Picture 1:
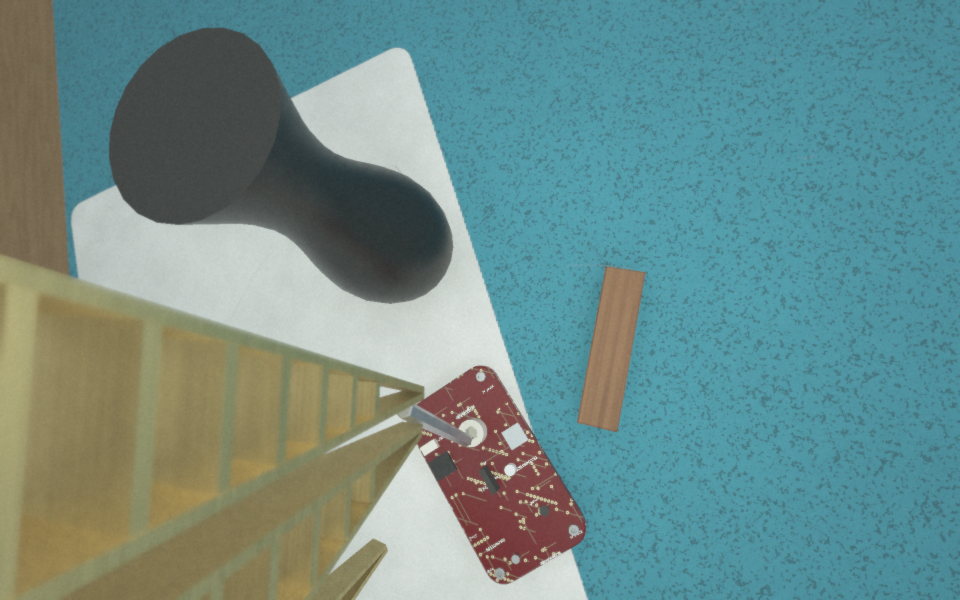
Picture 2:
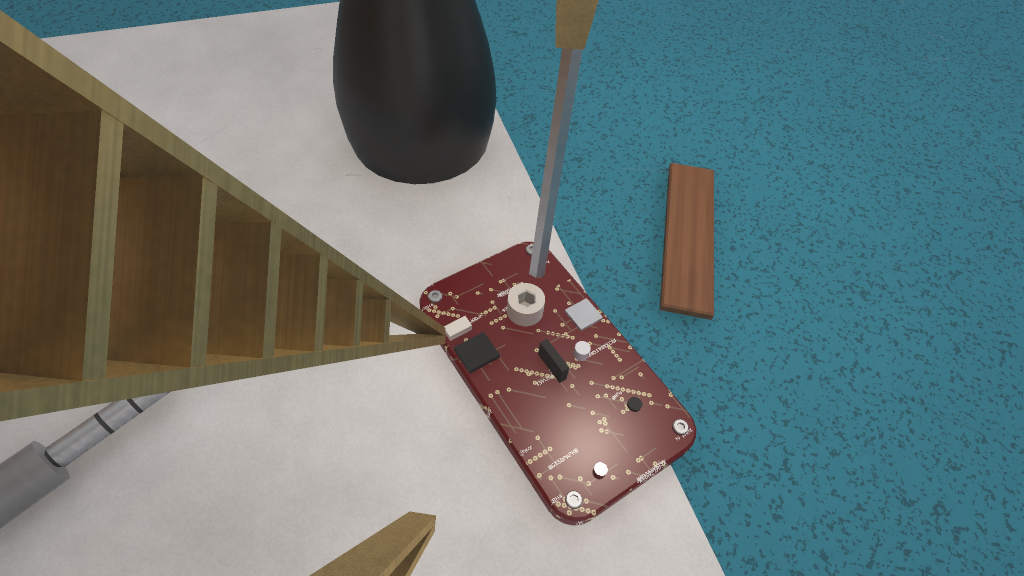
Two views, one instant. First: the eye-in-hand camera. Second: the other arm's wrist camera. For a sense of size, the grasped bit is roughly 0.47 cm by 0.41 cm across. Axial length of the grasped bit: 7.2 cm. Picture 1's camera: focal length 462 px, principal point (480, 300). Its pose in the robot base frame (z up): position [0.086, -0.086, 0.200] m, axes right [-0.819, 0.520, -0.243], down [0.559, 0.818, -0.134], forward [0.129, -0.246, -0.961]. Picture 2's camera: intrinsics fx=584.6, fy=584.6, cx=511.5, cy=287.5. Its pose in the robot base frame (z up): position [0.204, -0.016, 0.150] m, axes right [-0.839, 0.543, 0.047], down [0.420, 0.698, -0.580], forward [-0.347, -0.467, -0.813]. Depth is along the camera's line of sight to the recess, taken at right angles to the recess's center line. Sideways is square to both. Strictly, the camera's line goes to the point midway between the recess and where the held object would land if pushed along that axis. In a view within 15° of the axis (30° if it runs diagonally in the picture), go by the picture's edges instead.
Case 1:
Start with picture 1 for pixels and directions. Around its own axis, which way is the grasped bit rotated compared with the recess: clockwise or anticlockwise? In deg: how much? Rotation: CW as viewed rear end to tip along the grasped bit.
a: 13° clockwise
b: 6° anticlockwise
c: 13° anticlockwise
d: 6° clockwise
a
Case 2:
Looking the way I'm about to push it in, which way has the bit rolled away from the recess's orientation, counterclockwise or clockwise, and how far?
Clockwise, 13°.
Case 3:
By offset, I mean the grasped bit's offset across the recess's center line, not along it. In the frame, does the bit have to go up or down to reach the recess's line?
It has to go up in the frame.
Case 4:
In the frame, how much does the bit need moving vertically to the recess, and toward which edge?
1.6 mm, toward the top edge
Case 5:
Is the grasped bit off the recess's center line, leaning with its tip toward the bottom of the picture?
yes
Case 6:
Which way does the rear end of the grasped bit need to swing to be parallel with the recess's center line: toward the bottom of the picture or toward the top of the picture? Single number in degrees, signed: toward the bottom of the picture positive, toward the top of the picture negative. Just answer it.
11
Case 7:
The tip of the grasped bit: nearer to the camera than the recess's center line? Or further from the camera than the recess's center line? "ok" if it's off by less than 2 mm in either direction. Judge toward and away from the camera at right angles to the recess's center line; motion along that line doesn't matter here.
ok
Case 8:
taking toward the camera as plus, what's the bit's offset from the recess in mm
+1.3 mm
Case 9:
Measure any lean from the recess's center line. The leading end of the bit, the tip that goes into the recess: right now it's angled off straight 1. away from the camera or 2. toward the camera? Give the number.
1
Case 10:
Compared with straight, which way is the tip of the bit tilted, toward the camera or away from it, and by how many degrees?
Away from the camera, 10°
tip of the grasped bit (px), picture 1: (466, 440)
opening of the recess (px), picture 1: (470, 433)
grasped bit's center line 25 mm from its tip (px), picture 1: (450, 432)
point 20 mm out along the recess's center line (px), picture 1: (456, 441)
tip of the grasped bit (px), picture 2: (536, 273)
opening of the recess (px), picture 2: (526, 298)
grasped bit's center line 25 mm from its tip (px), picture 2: (549, 192)
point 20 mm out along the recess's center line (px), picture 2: (531, 254)
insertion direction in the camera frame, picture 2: [-0.05, 0.58, 0.81]
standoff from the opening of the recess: 12.9 mm
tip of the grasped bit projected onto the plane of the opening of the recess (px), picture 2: (533, 300)
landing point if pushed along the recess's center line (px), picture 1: (475, 435)
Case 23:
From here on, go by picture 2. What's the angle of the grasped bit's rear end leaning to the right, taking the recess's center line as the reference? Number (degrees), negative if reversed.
1
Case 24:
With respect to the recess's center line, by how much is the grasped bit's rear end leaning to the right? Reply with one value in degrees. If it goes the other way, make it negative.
1
